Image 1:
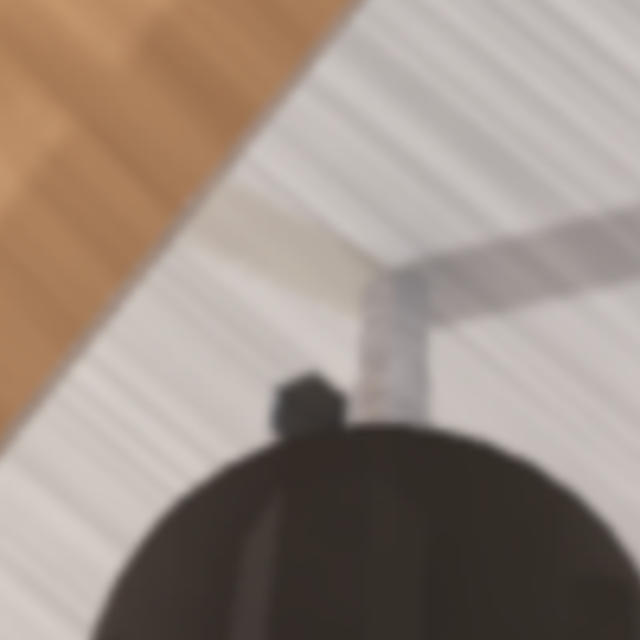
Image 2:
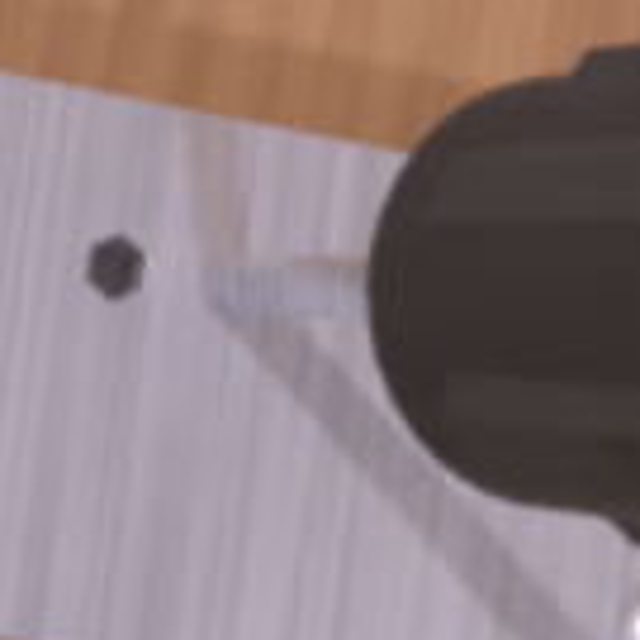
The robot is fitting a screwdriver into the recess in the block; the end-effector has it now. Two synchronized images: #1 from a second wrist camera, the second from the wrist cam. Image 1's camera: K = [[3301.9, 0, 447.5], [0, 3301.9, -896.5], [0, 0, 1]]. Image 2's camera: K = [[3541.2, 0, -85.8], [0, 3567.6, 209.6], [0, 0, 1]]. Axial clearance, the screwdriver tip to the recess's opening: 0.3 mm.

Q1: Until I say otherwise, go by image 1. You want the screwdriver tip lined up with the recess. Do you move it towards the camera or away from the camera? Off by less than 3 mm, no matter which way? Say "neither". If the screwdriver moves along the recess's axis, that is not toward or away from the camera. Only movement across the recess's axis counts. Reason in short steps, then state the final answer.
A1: Image 1: tip at (396, 303), recess at (309, 416)
Image 2: tip at (228, 284), recess at (118, 267)
Let g be the gap along the axis, d the offset away from image 1's camera, and s the offset to the right in image 1
s ≈ 2.2 mm
In image 1 it looks -5.6 mm out along the axis: 0.38 g + 0.92 d - 0.02 s = -5.6
In image 2 it looks 5.8 mm out along the axis: 0.34 g - 0.94 d = 5.8
Solving: g = 0.2 mm, d = -6.1 mm
Answer: away
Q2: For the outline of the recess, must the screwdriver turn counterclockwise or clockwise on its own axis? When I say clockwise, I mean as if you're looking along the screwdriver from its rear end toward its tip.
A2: clockwise
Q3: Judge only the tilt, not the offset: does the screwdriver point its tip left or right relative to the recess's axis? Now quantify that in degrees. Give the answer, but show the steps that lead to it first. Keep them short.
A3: Tip at (396, 303)
30 mm back along its center line: (384, 612)
If it were straight, that would be at (310, 607)
The difference has a component of 72.6 px right
At about 28.51 px/mm, that's 72.6 / 28.51 = 2.5 mm
Its rear end leans asin(2.5 / 30) = 5° that way, so its tip points left
Answer: left, 5°
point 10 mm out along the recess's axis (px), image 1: (279, 510)
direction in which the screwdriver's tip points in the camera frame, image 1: [0.00, 0.00, 1.00]
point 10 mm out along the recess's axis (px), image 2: (182, 253)
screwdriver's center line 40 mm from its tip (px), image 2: (582, 292)
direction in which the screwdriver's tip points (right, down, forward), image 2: [-0.32, 0.01, 0.95]
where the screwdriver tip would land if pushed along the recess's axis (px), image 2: (226, 284)
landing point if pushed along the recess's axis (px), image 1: (396, 301)
